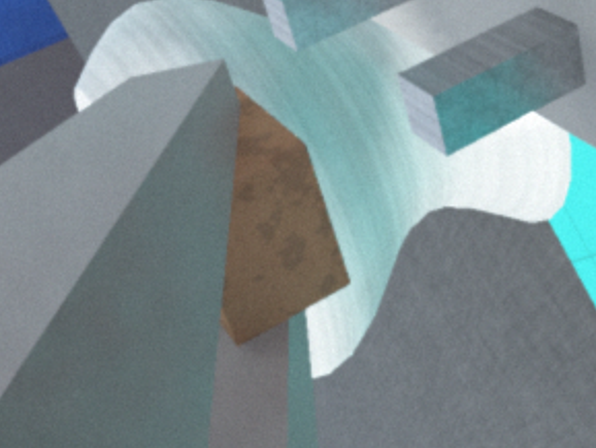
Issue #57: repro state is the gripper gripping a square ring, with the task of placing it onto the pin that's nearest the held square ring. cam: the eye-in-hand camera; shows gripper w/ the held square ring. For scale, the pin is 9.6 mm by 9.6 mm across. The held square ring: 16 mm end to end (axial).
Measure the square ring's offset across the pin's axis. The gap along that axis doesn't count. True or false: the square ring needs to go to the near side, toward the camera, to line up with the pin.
False
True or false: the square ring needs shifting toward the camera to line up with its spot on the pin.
False
